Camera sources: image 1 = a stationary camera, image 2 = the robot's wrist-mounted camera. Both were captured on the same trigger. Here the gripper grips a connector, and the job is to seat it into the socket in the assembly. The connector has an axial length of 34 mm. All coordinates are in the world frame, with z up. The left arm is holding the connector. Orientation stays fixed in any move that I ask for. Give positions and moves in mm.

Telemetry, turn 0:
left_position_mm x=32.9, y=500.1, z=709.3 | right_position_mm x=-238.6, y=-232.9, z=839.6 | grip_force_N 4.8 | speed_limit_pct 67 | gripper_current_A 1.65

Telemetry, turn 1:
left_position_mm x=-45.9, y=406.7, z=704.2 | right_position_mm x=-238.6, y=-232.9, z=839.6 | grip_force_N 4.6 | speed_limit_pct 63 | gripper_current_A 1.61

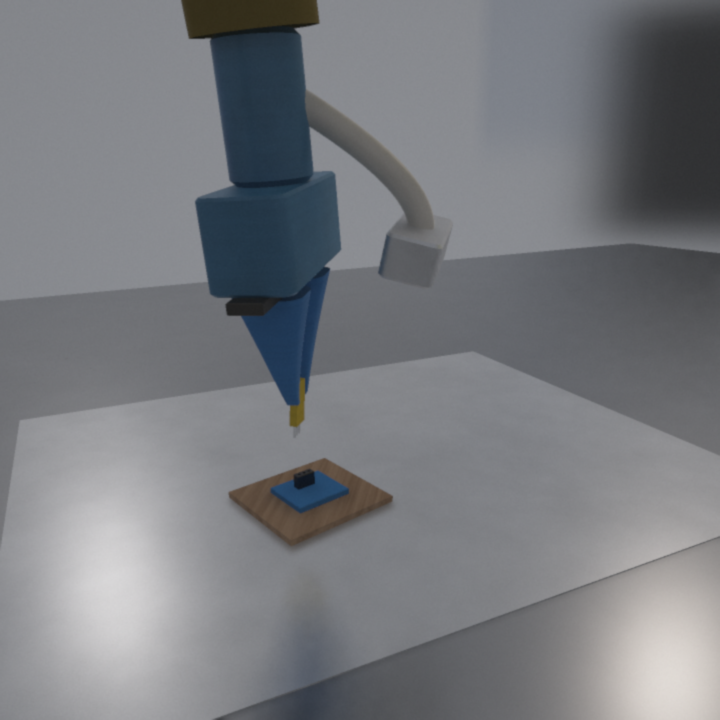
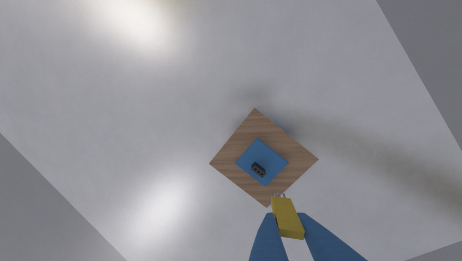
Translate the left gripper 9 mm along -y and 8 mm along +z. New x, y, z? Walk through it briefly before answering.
Now at x=-45.9, y=406.7, z=704.2
Move by x=0.0, y=-9.0, z=8.0
x: -45.9 + 0.0 = -45.9
y: 406.7 - 9.0 = 397.7
z: 704.2 + 8.0 = 712.2
So: x=-45.9, y=397.7, z=712.2

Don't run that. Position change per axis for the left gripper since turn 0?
x=-78.8, y=-93.4, z=-5.1

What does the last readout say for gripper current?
1.61 A

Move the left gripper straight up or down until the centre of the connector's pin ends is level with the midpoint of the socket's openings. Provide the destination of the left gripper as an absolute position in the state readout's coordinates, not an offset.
x=-45.9, y=406.7, z=674.5
